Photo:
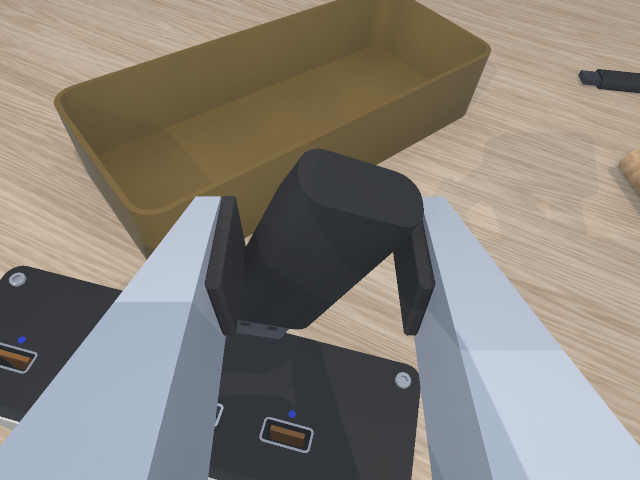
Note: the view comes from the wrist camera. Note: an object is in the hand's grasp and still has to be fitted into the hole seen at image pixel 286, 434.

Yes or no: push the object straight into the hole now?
No. Tilt the object's top 19 degrees to the left and 5 degrees toward the top of the picture, pivoting on its tip. Turn it 14 degrees clockwise, as seen from its top. Shift the object 8.0 mm to the right and 11.2 mm toward the bottom of the picture. Then push it straight in.
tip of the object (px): (252, 324)
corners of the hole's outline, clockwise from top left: (267, 418), (311, 430), (307, 451), (260, 438)
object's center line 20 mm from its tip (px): (283, 286)
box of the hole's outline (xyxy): [260, 418, 311, 451]
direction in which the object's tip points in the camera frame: [-0.39, 0.47, 0.79]
